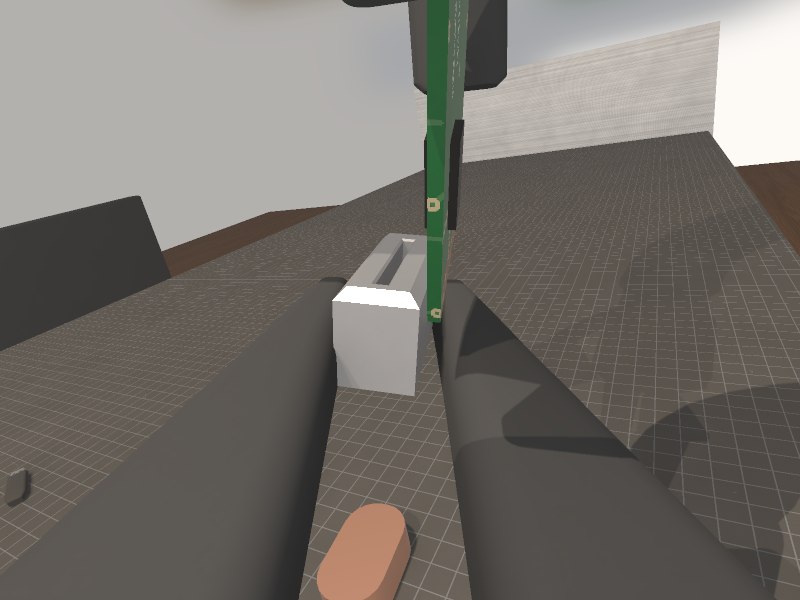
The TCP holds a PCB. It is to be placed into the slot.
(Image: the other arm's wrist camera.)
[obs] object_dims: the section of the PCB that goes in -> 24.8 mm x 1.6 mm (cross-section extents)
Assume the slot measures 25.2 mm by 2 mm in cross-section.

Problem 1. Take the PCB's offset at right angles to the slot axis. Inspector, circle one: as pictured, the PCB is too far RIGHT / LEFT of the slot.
Right

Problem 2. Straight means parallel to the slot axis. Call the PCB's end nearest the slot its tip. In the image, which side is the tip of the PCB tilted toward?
Right

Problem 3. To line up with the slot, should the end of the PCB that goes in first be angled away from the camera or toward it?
toward

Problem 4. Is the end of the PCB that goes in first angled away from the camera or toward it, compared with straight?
away

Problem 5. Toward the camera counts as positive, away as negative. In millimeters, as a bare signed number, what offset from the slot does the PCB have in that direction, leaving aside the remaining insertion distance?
14
